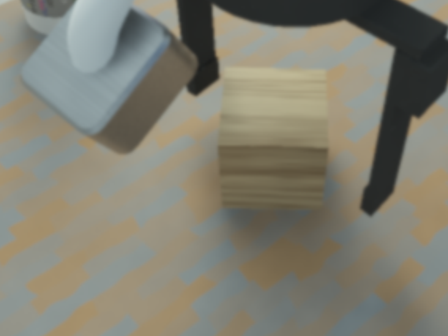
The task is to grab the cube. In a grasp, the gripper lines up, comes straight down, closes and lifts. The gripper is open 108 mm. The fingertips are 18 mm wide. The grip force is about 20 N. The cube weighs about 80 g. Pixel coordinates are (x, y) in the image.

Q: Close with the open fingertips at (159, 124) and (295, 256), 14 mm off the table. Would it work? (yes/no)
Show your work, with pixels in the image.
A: Way in: clear.
The fingers overlap it by 37 mm from their tips.
They meet a corner or a slope.
That's too steep for friction to hold.
Answer: no
